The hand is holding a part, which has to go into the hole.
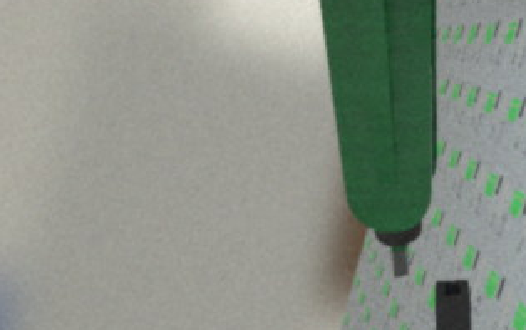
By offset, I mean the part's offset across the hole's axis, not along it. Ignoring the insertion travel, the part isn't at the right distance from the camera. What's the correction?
Bring it closer to the camera.
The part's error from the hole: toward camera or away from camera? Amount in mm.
Away from camera, 6 mm.
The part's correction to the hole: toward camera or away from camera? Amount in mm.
Toward camera, 6 mm.
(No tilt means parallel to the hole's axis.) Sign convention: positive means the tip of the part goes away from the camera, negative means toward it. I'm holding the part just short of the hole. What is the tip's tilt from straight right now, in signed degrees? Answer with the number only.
14
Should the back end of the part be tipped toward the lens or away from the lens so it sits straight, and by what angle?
Away from the lens, 14°
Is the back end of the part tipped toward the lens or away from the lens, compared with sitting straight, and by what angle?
Toward the lens, 14°
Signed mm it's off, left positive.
9 mm
